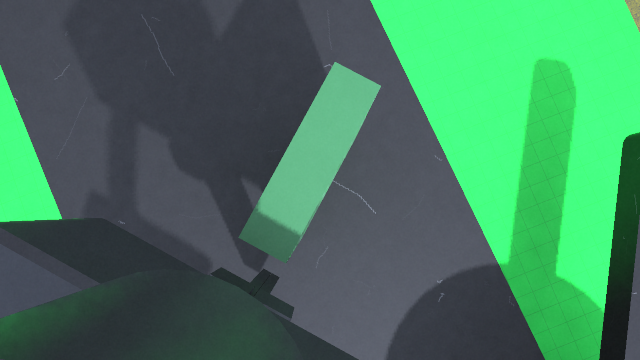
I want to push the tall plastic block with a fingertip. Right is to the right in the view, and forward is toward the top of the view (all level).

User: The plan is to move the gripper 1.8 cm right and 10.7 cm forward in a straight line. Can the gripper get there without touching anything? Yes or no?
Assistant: No
